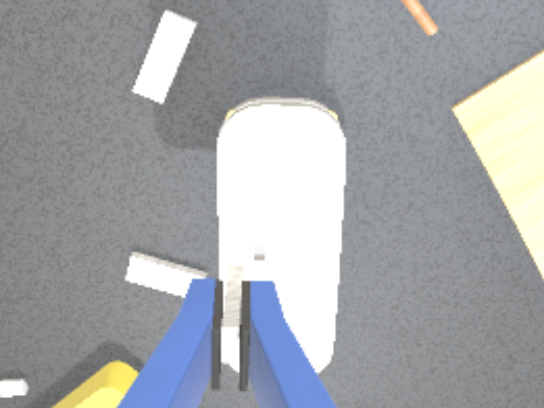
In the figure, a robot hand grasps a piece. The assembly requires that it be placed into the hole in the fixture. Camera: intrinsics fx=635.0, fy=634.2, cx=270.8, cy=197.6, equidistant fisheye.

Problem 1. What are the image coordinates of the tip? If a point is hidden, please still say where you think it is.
[236, 282]
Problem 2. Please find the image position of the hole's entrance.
[259, 246]
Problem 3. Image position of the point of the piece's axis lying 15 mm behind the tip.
[232, 312]
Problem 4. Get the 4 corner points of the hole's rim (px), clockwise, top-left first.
[253, 232], [265, 232], [265, 261], [253, 260]
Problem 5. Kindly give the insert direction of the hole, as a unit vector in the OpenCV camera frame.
[0.01, -0.40, 0.92]
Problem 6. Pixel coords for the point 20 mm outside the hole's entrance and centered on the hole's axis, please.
[257, 276]
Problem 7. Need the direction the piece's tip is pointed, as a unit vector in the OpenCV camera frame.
[0.01, -0.40, 0.92]
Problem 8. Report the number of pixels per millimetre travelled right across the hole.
2.9
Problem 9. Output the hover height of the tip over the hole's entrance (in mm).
45
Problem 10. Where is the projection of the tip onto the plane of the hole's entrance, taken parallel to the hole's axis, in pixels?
[244, 214]
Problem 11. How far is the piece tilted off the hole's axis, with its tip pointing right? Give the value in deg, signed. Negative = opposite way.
0
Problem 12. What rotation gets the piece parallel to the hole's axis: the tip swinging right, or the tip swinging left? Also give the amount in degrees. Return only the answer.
0°
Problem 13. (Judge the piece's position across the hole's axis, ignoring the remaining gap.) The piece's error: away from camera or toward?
Toward the camera.
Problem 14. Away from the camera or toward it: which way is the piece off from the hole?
toward
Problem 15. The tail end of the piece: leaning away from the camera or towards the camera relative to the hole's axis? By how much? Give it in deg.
0°
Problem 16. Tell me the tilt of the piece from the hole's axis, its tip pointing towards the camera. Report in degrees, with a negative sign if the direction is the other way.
0
